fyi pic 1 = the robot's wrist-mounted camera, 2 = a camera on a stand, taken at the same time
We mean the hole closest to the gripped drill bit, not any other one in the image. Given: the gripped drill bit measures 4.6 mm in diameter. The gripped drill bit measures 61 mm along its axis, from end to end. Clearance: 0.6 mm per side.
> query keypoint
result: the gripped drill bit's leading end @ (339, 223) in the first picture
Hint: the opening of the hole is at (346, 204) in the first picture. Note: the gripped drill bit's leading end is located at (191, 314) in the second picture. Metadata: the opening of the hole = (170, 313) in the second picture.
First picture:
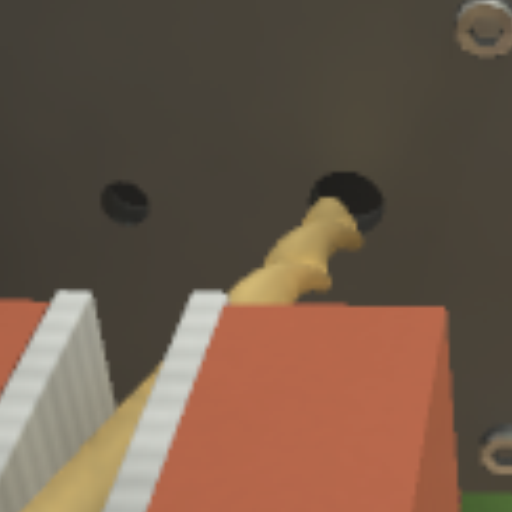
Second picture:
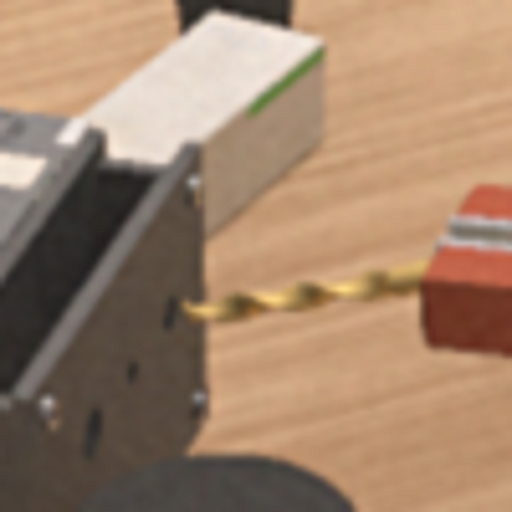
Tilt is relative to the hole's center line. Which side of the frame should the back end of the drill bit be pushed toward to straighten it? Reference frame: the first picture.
Right
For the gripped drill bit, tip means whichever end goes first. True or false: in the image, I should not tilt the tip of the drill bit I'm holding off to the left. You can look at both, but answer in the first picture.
False
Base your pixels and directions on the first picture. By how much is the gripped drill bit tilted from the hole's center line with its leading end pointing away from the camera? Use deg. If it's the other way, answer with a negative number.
18
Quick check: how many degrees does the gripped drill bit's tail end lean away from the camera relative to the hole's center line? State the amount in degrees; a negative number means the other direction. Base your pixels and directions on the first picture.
-18
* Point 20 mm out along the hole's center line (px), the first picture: (303, 364)
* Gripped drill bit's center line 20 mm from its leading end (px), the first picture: (277, 296)
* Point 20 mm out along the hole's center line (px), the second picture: (296, 331)
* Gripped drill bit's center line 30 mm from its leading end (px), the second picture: (369, 286)
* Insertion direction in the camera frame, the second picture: [-0.93, -0.17, 0.34]
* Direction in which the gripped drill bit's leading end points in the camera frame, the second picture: [-0.84, 0.09, 0.53]
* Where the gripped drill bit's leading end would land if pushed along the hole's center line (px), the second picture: (170, 311)
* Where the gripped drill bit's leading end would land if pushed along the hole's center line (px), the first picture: (346, 200)
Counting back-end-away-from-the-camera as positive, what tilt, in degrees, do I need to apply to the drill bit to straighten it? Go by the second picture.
12 degrees
